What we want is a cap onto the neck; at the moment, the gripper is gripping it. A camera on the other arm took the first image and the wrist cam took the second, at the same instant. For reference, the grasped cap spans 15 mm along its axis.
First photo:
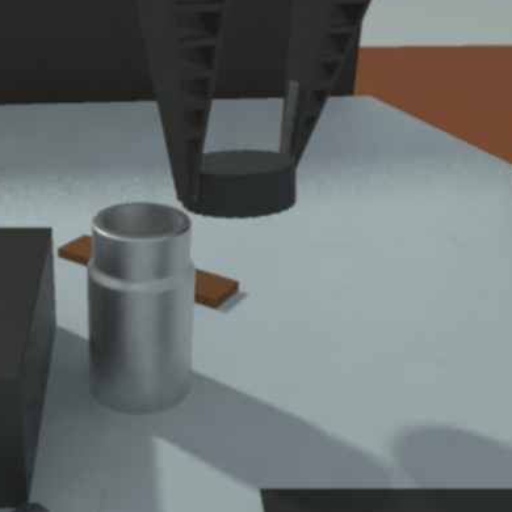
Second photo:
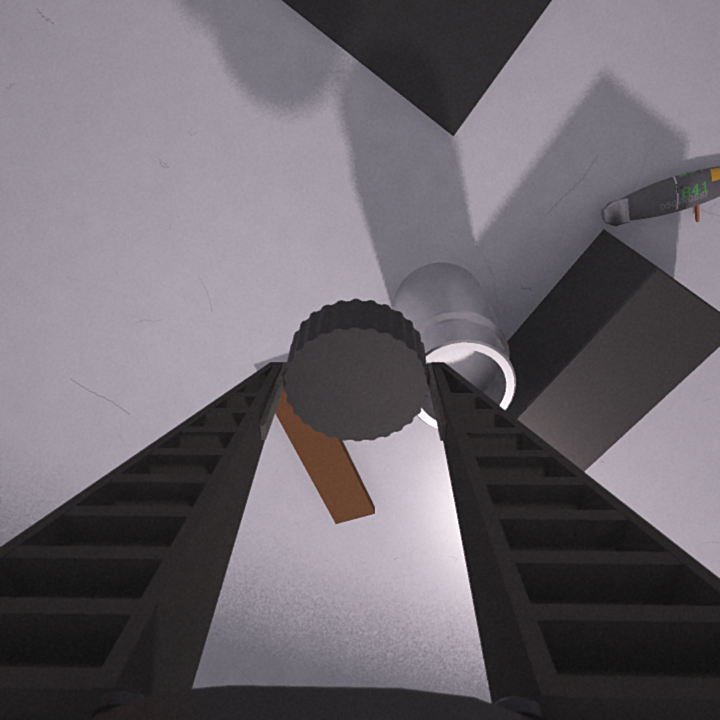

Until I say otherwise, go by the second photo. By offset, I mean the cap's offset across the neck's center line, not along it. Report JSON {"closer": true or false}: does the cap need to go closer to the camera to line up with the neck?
{"closer": false}
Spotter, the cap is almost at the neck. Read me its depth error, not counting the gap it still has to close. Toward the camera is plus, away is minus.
+17 mm
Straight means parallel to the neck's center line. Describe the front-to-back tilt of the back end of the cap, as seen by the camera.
Leaning away from the camera
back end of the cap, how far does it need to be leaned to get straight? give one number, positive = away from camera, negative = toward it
-7°
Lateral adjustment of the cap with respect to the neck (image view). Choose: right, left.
Right
